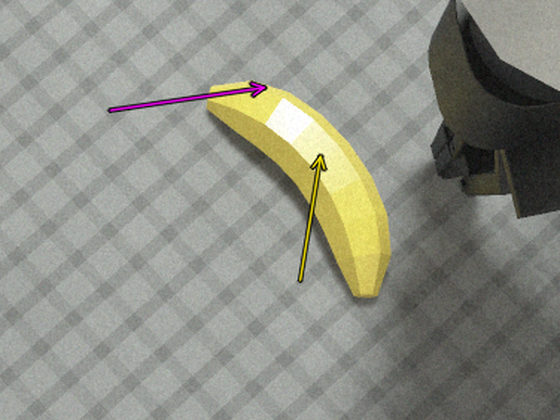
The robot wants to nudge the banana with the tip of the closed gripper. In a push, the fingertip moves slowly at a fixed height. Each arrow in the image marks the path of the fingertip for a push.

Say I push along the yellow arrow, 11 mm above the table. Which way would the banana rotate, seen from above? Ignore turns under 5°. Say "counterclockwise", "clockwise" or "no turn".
counterclockwise
